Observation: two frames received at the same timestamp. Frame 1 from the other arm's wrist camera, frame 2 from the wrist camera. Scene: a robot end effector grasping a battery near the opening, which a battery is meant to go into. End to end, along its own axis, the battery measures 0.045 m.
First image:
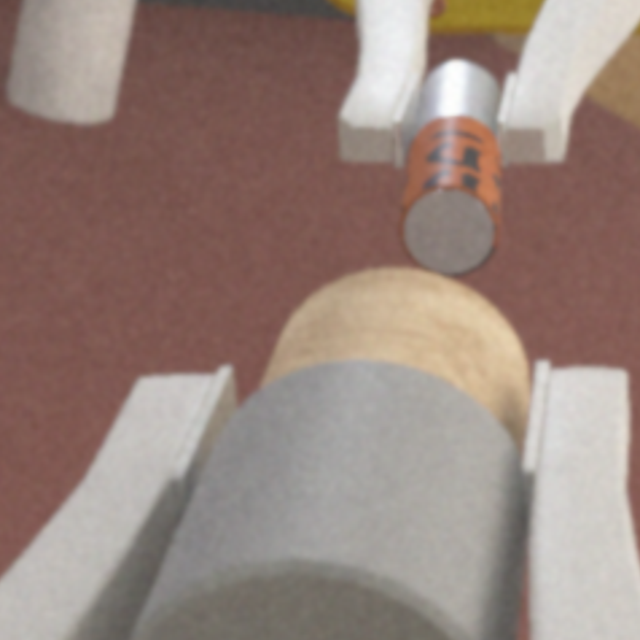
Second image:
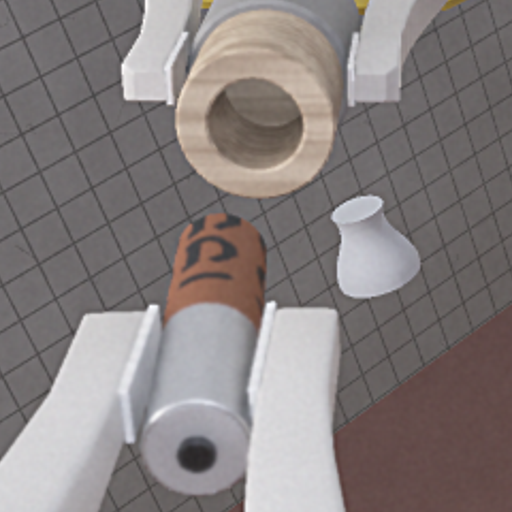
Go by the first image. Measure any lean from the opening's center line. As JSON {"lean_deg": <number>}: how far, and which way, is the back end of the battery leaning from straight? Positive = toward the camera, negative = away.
{"lean_deg": -2}

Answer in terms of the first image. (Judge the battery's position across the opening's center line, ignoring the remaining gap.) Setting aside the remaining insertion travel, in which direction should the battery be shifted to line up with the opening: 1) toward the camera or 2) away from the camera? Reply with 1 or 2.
1

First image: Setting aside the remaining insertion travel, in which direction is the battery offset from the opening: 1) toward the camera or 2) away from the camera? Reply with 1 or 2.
2

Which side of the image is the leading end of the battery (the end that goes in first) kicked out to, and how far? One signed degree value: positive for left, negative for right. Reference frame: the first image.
-4°
